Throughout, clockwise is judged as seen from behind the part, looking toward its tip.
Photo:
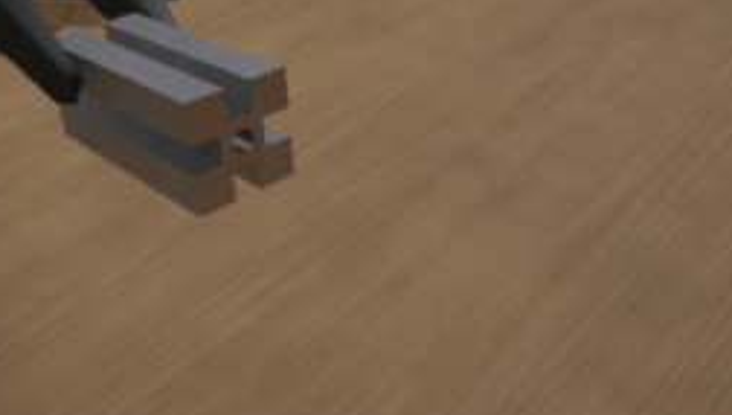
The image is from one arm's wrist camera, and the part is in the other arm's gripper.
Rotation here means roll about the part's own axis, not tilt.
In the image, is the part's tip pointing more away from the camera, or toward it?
toward

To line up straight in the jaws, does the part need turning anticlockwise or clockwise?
anticlockwise
